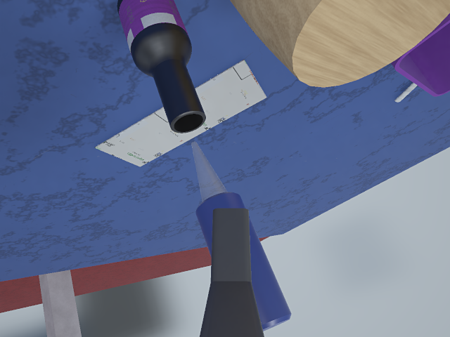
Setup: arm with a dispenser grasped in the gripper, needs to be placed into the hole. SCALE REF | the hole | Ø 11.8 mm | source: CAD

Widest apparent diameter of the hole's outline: 30 px
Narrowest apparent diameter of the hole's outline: 16 px
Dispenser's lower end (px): (193, 143)
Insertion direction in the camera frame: [-0.34, -0.86, 0.37]
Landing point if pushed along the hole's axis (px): (184, 118)
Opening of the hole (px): (188, 123)
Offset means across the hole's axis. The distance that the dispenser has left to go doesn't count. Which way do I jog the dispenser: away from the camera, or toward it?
away
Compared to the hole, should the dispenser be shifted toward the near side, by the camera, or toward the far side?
Toward the far side, 4.4 mm.
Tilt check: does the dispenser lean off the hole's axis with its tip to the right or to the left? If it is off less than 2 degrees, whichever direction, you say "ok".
ok
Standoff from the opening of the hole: 11.3 mm
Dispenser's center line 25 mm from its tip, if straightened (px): (216, 205)
